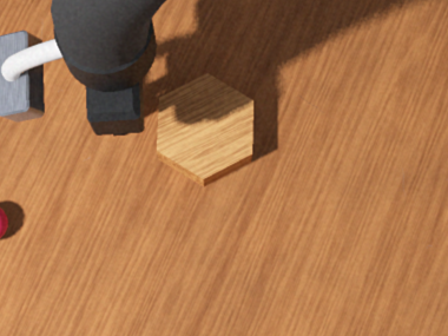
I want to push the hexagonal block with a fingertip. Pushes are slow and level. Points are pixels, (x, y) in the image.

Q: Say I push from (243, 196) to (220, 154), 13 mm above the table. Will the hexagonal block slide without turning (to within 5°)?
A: Yes
